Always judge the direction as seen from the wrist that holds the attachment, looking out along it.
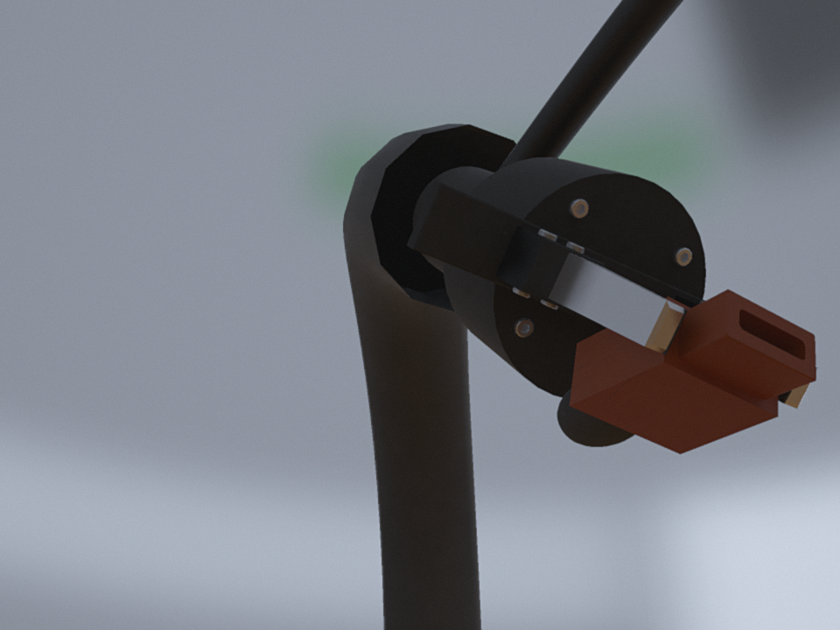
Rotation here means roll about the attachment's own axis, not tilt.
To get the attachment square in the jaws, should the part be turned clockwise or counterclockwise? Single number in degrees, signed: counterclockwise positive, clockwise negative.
-4
